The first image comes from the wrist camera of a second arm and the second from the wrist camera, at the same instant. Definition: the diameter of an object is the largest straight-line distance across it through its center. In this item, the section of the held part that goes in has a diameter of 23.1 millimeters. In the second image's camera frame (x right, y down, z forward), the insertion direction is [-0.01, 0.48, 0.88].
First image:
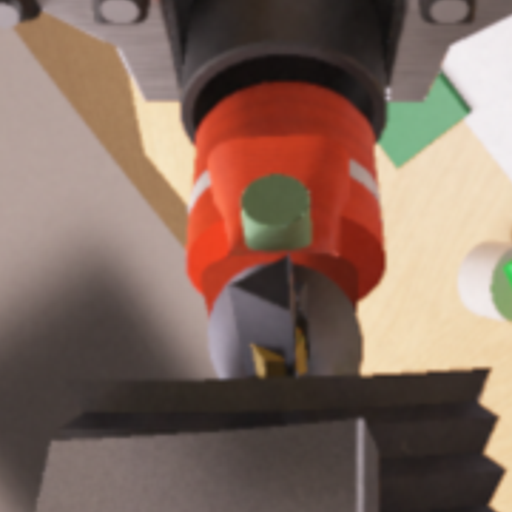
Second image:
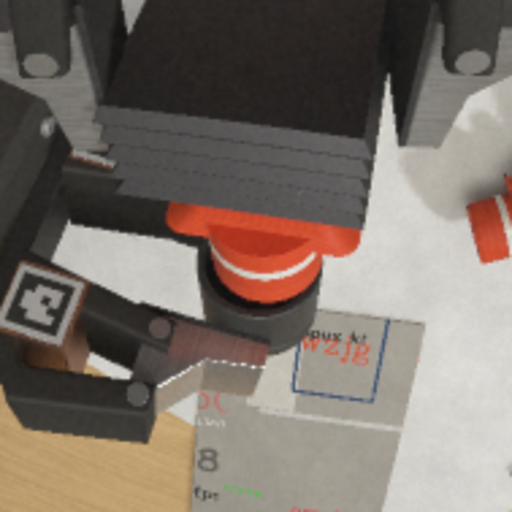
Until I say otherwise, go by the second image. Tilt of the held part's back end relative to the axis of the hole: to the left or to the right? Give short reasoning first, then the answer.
Tip at (268, 255)
50 mm back along its center line: (257, 97)
If it were straight, that would be at (270, 103)
The difference has a component of 13.0 px to the left
At about 6.36 px/mm, that's 13.0 / 6.36 = 2.0 mm
Its back end leans asin(2.0 / 50) = 2° that way, so its tip points to the right
So: Left
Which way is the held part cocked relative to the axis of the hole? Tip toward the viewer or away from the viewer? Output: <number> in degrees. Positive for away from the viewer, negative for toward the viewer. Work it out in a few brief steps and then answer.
If it were straight, the held part would be seen about 28° from end-on
It's seen about 30° from end-on
Its back end leans 30 - 28 = 2° away from the viewer, so its tip points toward the viewer
So: -2
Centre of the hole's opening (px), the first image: (283, 120)
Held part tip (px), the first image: (285, 144)
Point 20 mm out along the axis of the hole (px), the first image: (282, 249)
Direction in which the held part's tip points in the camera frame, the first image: [-0.01, -0.77, 0.63]
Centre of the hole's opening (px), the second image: (259, 260)
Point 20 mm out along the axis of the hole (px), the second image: (259, 211)
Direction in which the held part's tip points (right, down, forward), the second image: [0.03, 0.51, 0.86]
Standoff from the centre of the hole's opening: 2.6 mm
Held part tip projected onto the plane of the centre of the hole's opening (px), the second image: (268, 261)
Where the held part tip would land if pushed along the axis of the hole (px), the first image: (285, 129)
